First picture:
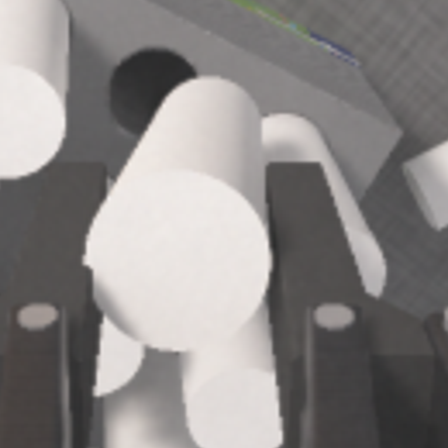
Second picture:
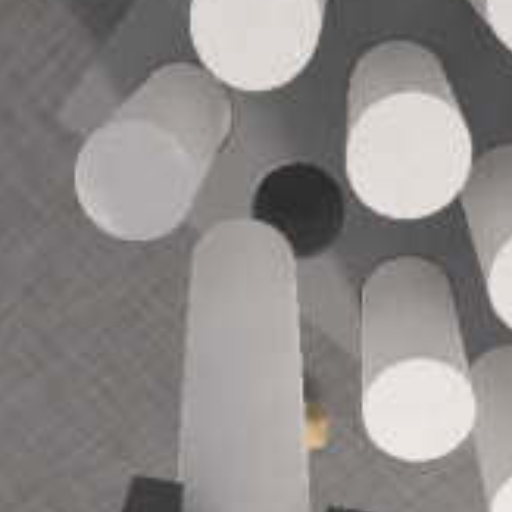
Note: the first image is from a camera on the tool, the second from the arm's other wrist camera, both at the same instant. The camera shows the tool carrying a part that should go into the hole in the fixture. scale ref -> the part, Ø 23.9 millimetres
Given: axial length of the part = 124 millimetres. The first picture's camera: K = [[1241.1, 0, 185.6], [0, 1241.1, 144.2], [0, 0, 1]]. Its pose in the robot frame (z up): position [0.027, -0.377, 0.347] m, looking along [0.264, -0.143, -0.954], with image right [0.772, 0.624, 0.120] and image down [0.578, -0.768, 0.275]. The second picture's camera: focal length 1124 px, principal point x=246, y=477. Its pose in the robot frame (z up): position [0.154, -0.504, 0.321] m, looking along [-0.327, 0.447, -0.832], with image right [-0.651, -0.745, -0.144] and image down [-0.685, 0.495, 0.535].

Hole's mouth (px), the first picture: x=155, y=96
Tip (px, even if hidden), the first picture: x=209, y=128
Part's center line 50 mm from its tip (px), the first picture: x=200, y=165
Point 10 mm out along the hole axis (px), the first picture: x=157, y=108
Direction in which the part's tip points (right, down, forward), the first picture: [0.05, -0.15, 0.99]
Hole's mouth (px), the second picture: x=298, y=211
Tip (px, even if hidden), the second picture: x=243, y=263
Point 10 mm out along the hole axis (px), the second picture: x=296, y=222
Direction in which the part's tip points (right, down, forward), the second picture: [0.00, -0.67, 0.75]
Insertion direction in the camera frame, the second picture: [0.09, -0.48, 0.87]

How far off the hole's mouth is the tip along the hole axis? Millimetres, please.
Unclear at this size: probably 19 to 50 mm. A closer look would help.
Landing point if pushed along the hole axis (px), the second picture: x=255, y=219
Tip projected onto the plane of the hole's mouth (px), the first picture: x=195, y=79

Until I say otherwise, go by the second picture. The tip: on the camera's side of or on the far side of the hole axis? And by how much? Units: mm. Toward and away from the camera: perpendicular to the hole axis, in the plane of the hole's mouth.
Far side, 5 mm

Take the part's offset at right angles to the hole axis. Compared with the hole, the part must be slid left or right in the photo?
Right

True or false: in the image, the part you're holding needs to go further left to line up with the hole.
False

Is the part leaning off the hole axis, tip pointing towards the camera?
Yes

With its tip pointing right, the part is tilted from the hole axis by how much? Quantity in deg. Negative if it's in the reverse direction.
-8

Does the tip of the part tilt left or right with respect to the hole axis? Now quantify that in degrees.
Left, 8°

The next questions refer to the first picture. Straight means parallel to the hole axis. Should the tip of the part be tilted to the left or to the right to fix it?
The tip should be tilted to the left.

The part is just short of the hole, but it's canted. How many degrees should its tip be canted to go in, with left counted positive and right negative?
+5°
